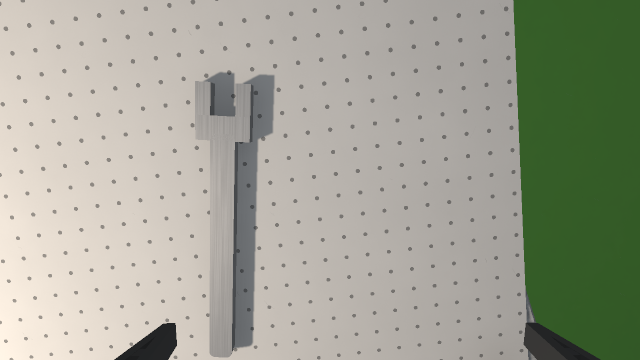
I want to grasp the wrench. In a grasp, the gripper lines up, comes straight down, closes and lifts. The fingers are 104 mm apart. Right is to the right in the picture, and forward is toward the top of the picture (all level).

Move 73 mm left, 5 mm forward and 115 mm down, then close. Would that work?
No
